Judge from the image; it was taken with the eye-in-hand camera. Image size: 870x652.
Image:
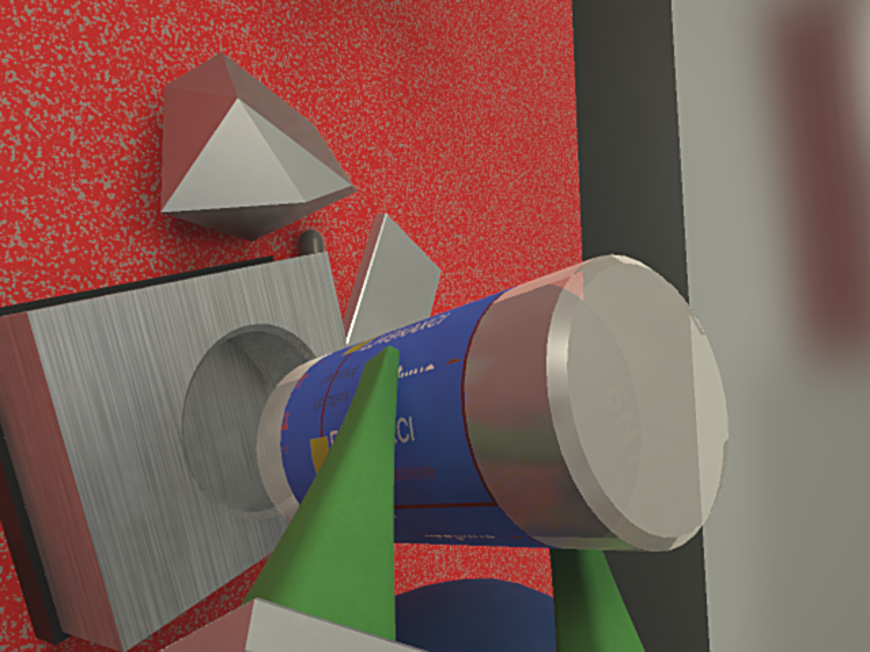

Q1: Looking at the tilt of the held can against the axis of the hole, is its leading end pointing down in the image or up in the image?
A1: down
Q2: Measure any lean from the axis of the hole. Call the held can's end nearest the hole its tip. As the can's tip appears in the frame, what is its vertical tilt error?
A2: Tip tilted down
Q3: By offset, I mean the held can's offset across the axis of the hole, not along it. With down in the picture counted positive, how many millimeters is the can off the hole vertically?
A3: 6.9 mm
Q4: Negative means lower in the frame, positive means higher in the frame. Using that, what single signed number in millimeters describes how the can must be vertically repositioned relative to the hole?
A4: +6.9 mm
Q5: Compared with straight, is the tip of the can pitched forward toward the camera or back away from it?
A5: The tip is pitched back away from the camera.
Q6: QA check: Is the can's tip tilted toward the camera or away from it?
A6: The tip is tilted 16° away from the camera.
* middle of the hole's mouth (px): (266, 420)
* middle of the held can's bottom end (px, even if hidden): (337, 446)
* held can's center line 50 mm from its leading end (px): (465, 425)
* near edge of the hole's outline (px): (188, 417)
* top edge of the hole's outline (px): (270, 331)
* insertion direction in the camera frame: [-0.82, 0.08, 0.56]
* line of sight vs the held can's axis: 32 degrees
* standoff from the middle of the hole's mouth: 28.0 mm
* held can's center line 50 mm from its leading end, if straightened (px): (506, 451)
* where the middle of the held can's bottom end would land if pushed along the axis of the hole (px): (263, 444)
